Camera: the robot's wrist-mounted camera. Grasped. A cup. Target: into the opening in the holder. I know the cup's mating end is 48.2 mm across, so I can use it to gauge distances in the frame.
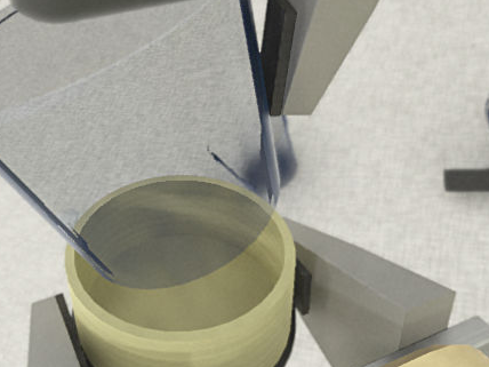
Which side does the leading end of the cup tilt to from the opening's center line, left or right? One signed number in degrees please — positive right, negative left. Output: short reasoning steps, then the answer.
Leading end at (177, 203)
30 mm back along its center line: (125, 100)
If it were straight, that would be at (170, 89)
The difference has a component of 46.5 px left
At about 4.81 px/mm, that's 46.5 / 4.81 = 9.7 mm
Its tail end leans asin(9.7 / 30) = 19° that way, so its leading end points right
Answer: 19
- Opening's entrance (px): (177, 243)
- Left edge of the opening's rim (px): (74, 248)
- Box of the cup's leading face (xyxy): [85, 137, 279, 289]
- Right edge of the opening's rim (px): (282, 238)
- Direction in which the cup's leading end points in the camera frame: [0.40, 0.80, 0.46]
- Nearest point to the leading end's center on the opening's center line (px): (175, 204)
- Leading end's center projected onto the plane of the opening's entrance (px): (180, 242)
